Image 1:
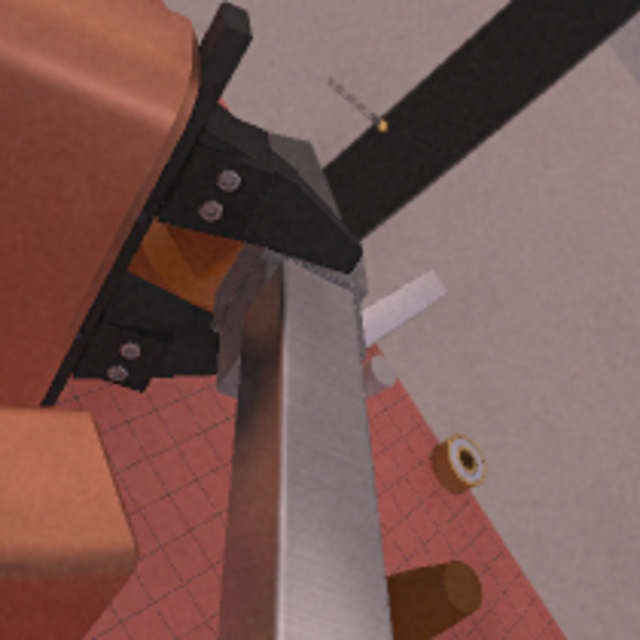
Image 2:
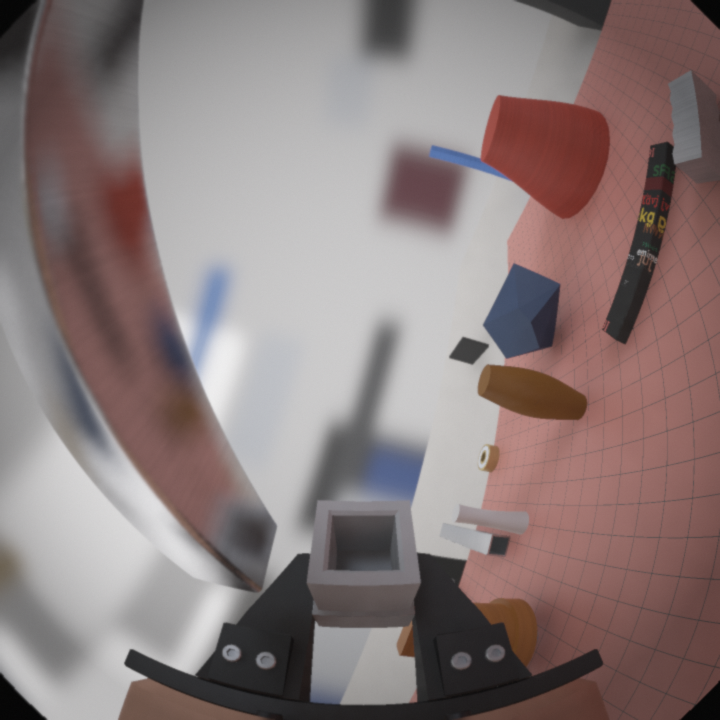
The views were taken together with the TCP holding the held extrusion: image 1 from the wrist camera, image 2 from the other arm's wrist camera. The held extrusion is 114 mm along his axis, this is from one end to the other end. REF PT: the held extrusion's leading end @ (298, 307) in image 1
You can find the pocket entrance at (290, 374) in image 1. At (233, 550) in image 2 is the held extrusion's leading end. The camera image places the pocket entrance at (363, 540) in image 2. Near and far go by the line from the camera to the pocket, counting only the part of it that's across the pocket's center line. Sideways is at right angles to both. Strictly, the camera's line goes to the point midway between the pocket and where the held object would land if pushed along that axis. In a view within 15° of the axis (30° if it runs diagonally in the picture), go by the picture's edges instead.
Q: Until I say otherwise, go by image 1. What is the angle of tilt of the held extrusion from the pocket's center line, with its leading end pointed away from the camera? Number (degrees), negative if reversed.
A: 7
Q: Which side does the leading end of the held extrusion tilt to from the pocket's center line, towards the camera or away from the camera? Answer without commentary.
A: Away
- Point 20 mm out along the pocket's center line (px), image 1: (291, 443)
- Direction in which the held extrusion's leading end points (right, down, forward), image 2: [0.10, 0.87, 0.48]
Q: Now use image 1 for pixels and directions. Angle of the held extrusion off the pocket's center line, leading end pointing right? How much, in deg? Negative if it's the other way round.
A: 1
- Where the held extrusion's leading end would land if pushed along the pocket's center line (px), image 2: (249, 574)
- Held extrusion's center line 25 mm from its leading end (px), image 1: (299, 387)
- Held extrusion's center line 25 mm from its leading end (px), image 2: (161, 464)
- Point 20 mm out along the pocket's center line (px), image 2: (363, 485)
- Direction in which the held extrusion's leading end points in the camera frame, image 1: [0.01, -0.31, 0.95]
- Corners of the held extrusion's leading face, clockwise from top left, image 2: (213, 514), (278, 522), (261, 593), (189, 576)
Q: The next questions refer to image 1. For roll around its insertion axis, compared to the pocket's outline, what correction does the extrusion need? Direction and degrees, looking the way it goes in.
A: Counterclockwise 2°
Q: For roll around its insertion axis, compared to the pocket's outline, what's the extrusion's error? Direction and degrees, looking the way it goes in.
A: Clockwise 2°
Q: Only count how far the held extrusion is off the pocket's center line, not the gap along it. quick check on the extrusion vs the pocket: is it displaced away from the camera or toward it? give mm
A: toward the camera, 26.5 mm
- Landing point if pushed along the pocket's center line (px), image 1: (297, 271)
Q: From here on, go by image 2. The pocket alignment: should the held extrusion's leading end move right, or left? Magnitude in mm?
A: 26.5 mm right
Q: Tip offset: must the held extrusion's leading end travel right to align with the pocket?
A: Yes
